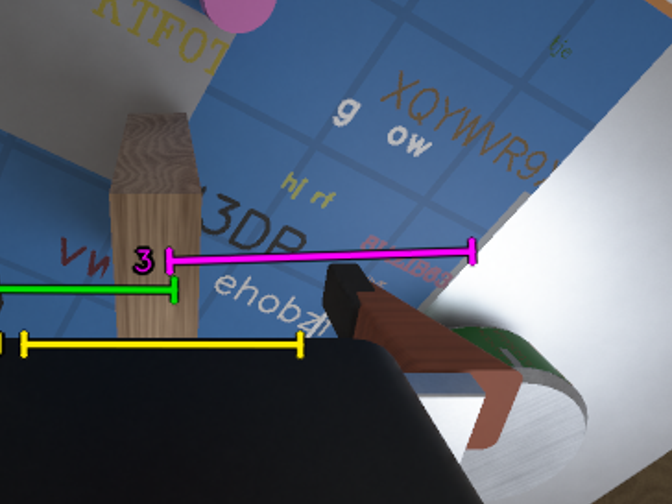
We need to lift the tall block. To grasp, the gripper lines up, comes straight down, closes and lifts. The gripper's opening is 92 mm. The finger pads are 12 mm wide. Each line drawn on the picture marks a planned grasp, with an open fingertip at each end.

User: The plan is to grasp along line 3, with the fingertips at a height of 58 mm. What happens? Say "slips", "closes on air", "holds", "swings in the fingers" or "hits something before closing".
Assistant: hits something before closing
